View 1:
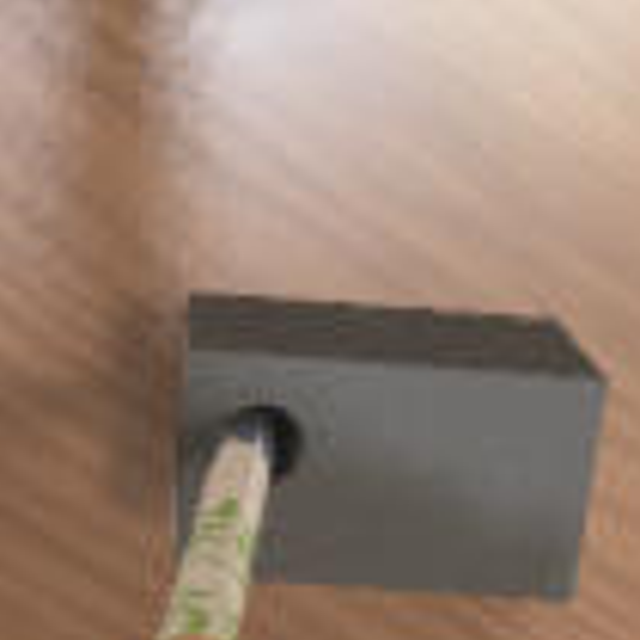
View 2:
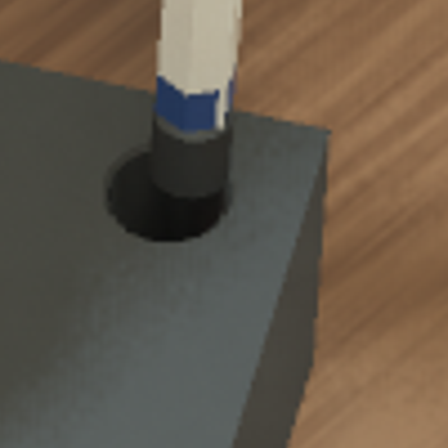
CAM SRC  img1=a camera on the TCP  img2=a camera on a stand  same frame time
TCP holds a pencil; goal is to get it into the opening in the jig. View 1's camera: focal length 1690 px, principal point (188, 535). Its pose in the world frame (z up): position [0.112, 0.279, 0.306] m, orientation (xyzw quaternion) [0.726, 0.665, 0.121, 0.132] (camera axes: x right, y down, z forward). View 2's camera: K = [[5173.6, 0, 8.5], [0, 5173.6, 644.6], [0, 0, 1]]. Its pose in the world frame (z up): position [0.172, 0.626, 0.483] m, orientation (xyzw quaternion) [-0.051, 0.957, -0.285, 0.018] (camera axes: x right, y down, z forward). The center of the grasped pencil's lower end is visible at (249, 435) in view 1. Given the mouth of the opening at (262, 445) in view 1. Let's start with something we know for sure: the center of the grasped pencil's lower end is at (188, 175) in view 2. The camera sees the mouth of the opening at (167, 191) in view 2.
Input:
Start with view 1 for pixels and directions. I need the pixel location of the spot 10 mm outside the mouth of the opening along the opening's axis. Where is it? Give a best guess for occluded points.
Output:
(265, 465)
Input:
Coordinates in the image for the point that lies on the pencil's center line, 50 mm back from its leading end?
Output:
(222, 541)
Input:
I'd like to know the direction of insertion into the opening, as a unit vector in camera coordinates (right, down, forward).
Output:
[0.00, -0.35, 0.94]
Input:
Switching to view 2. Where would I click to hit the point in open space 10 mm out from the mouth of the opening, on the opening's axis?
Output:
(169, 133)
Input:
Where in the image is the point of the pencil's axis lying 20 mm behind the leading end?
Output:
(199, 41)
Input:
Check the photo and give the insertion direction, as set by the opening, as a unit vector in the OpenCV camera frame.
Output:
[0.01, 0.55, 0.84]
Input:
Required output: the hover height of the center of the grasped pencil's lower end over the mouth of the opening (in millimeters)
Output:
0.5 mm
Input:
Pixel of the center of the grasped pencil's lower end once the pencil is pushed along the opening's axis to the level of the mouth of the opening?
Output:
(188, 178)
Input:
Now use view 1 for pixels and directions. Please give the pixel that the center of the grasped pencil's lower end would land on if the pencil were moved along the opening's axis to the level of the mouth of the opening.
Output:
(248, 434)
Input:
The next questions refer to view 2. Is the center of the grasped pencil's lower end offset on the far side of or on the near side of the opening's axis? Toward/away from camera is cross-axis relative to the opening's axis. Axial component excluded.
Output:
Far side
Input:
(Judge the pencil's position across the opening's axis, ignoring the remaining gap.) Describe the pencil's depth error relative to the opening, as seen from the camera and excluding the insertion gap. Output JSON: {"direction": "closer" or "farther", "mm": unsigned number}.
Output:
{"direction": "farther", "mm": 1.9}
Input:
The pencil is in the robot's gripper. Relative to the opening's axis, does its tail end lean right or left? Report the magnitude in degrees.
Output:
Right, 2°
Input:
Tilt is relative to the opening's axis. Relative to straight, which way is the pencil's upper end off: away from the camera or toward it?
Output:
Its upper end is off away from the camera.
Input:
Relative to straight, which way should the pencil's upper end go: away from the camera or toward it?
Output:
Its upper end should go toward the camera.
